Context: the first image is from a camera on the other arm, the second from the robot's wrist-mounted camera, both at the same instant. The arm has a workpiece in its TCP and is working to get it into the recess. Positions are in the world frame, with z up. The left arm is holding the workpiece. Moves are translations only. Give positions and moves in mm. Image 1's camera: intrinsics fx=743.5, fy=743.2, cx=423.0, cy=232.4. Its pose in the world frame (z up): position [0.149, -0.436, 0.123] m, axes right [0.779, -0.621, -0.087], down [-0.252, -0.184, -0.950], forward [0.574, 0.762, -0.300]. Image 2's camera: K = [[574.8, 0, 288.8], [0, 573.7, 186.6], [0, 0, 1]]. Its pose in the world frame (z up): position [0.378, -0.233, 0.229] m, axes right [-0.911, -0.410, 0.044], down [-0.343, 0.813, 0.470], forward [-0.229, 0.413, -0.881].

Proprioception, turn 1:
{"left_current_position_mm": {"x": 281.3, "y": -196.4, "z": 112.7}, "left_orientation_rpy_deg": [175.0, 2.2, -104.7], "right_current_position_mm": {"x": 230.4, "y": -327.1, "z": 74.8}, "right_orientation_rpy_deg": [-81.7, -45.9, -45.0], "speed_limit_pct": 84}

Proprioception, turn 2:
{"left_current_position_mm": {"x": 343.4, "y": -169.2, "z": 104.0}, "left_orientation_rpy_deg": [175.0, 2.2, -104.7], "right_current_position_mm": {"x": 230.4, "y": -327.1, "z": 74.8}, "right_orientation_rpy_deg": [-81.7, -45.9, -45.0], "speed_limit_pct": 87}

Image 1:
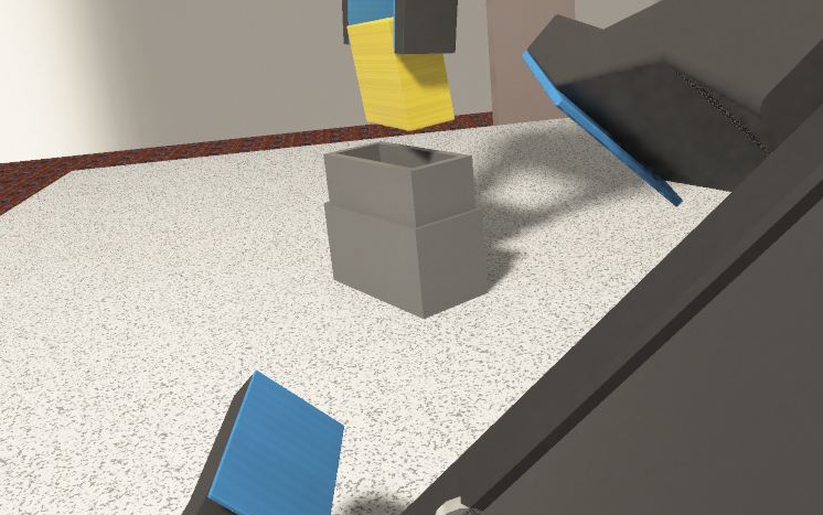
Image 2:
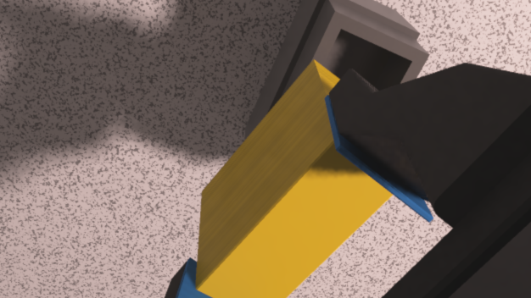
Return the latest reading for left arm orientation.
[175.0, 2.2, -104.7]
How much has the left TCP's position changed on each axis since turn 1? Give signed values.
{"x": 62.1, "y": 27.2, "z": -8.7}
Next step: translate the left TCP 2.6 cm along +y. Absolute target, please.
{"x": 343.4, "y": -143.2, "z": 104.0}
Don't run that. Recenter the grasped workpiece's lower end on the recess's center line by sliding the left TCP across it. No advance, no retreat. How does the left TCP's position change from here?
{"x": -15.1, "y": -8.1, "z": 0.0}
